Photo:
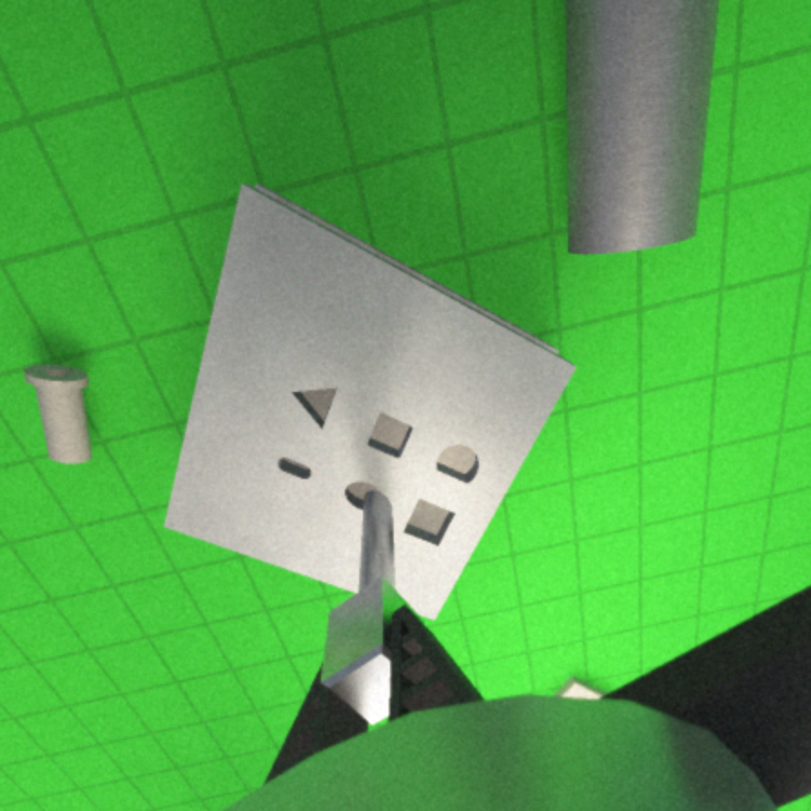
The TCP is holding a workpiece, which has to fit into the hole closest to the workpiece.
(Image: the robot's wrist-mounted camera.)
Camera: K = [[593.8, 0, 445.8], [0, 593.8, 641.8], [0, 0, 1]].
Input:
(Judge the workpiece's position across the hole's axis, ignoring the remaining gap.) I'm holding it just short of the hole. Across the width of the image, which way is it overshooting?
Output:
To the right.
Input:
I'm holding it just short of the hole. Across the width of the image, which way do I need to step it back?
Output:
To the left.
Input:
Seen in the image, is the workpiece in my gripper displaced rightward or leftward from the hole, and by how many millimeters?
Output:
Rightward, 3.7 mm
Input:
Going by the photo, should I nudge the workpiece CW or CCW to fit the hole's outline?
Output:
Nudge it 29° CCW.
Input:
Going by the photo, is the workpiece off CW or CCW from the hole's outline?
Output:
It's off 29° CW.
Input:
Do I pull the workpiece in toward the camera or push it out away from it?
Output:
Pull it in toward the camera, 1.4 mm.
